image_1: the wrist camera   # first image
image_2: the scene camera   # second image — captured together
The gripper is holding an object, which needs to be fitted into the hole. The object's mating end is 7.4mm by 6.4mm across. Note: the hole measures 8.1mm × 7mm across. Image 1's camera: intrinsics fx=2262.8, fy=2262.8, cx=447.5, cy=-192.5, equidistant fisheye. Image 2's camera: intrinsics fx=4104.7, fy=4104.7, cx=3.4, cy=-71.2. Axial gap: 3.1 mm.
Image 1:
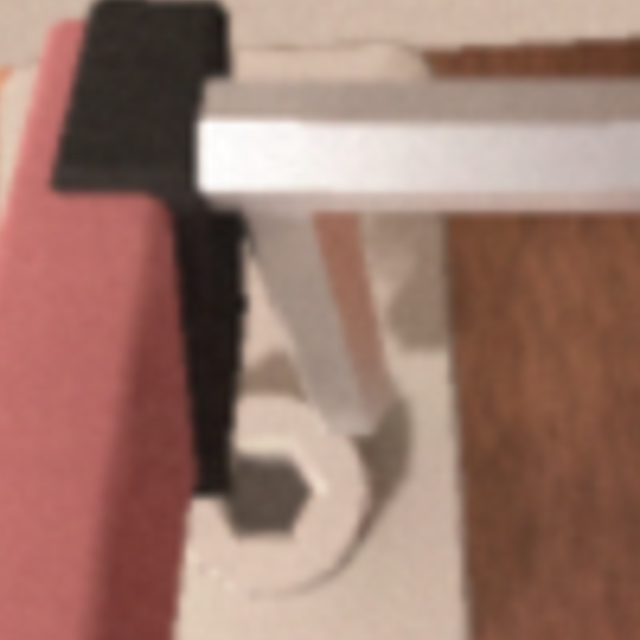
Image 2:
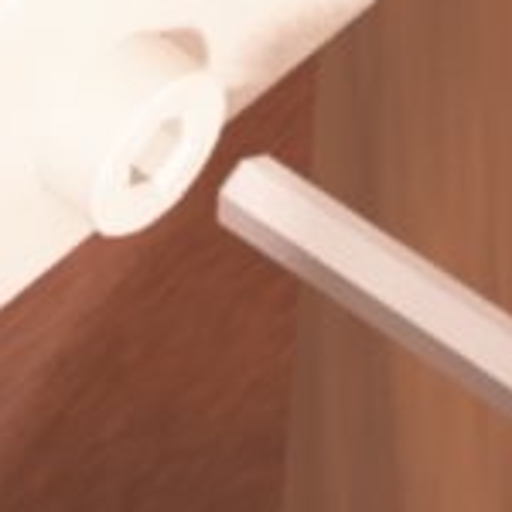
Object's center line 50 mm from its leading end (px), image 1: [300, 229]
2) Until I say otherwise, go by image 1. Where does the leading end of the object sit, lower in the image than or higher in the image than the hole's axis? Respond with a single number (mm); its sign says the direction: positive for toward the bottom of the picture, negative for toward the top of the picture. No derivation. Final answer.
-7.4
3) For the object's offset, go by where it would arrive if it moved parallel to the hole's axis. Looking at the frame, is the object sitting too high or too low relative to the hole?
Too high
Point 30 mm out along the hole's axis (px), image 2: [421, 345]
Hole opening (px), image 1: [265, 490]
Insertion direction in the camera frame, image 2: [-0.72, -0.51, 0.48]
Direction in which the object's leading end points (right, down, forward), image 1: [0.02, 0.46, 0.89]
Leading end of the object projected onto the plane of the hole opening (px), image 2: [212, 167]
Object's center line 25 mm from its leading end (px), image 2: [456, 331]
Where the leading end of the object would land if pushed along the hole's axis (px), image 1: [351, 404]
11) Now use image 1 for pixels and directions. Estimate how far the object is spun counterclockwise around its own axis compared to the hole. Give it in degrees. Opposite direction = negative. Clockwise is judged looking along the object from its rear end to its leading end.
-3.7
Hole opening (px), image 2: [162, 156]
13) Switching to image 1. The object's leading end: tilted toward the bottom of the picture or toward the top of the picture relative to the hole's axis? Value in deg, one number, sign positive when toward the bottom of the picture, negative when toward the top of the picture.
1.8
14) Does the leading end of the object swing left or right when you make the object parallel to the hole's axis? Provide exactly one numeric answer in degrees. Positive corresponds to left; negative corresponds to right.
1.0
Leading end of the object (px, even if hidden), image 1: [350, 398]
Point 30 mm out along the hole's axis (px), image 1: [231, 431]
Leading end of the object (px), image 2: [238, 185]
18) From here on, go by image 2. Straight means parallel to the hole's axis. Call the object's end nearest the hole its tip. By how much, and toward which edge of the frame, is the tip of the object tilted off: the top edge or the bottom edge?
2.0° toward the bottom edge
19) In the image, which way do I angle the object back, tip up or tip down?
Tip up
